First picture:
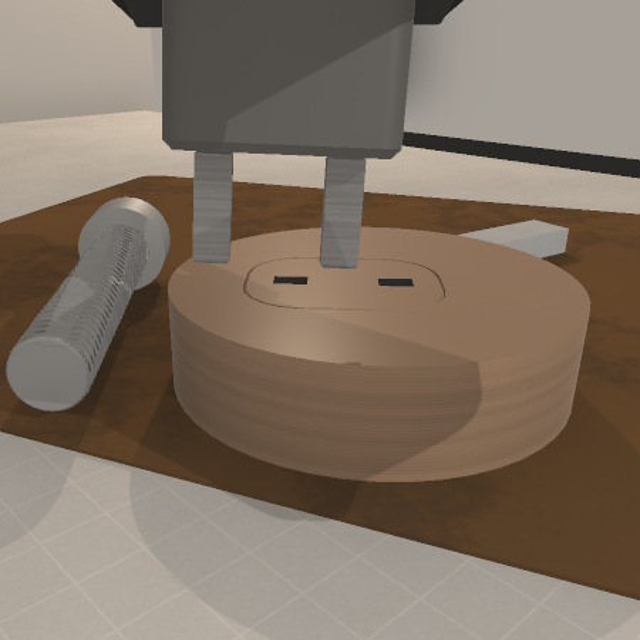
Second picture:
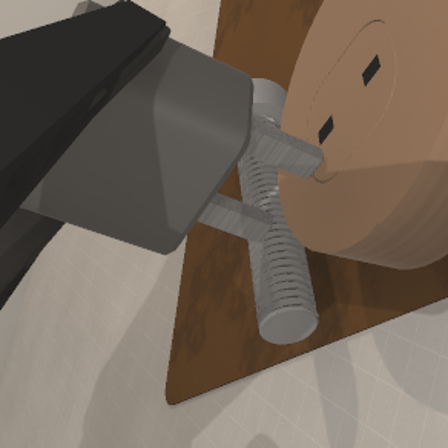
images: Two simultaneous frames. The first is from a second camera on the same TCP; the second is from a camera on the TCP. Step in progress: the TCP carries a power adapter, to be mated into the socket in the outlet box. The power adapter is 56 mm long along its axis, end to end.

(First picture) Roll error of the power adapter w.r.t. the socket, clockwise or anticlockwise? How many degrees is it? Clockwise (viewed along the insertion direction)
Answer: 5° anticlockwise
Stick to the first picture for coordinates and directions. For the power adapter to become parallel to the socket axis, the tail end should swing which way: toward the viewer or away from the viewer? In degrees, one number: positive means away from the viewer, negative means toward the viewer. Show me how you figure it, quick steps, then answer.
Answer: If it were straight, the power adapter would be seen about 72° from end-on
It's seen about 80° from end-on
Its tail end leans 80 - 72 = 8° away from the viewer, so its tip points toward the viewer
Answer: -8
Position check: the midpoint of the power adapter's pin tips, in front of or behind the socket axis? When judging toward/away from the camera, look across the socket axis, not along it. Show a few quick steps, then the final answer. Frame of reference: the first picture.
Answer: The first picture: tip at (274, 264), socket at (342, 281)
The second picture: tip at (291, 197), socket at (347, 101)
Let g be the gap along the axis, d the offset away from the first picture's camera, and s the offset to the right in the first picture
s ≈ -13.0 mm
In the first picture it looks 2.6 mm out along the axis: 0.95 g + 0.32 d + 0.01 s = 2.6
In the second picture it looks 24.8 mm across the axis (down is positive): -0.58 d - 0.81 s = 24.8
Solving: g = 11.2 mm, d = -24.6 mm
Answer: in front
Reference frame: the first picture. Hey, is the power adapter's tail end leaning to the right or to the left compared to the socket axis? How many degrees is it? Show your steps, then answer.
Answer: Tip at (274, 264)
30 mm back along its center line: (283, 81)
If it were straight, that would be at (274, 81)
The difference has a component of 7.7 px to the right
At about 6.26 px/mm, that's 7.7 / 6.26 = 1.2 mm
Its tail end leans asin(1.2 / 30) = 2° that way, so its tip points to the left
Answer: 2° right
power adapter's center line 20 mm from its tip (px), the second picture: (207, 164)
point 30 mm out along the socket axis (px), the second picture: (233, 61)
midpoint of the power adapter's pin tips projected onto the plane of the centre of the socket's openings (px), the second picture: (334, 208)
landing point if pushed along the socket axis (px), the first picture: (274, 324)
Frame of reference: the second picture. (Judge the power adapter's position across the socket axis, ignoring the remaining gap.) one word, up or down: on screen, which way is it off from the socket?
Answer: down
